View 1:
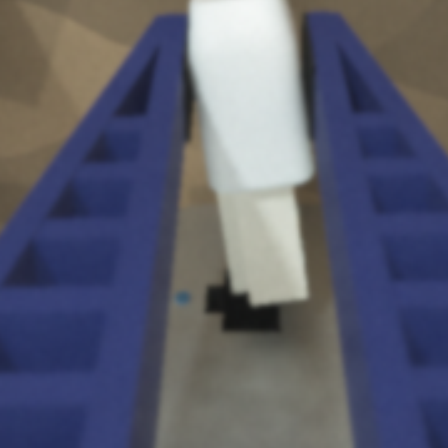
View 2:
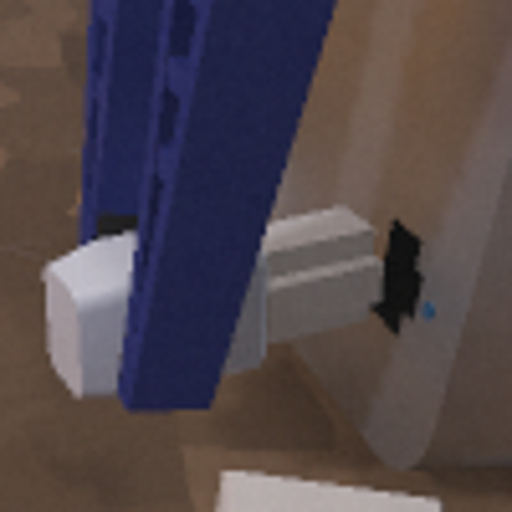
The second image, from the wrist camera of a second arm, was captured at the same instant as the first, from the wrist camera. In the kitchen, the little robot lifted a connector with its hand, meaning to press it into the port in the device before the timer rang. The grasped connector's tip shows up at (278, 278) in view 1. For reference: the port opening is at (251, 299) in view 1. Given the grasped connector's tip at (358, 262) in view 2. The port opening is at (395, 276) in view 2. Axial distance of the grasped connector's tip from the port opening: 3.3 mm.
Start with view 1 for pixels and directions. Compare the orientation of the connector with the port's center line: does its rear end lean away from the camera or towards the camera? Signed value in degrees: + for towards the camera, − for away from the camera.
-9
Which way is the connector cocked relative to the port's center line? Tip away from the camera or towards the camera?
towards
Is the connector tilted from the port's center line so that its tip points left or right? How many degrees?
7° right
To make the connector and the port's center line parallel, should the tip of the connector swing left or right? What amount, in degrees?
7° left
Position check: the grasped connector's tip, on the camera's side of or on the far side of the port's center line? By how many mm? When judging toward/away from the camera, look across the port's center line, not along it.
0 mm
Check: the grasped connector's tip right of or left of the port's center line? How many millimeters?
3 mm right
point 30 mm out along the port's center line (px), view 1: (248, 82)
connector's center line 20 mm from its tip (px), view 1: (255, 124)
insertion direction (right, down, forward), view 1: [0.01, 0.92, 0.40]
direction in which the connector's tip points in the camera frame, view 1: [0.14, 0.96, 0.24]
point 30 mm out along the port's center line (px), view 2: (148, 277)
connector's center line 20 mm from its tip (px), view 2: (203, 299)
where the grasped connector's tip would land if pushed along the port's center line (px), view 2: (383, 262)
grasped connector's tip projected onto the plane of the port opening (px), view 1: (278, 300)
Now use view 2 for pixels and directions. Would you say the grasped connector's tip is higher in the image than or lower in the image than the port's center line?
higher
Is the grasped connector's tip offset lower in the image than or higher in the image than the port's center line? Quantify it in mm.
2 mm higher
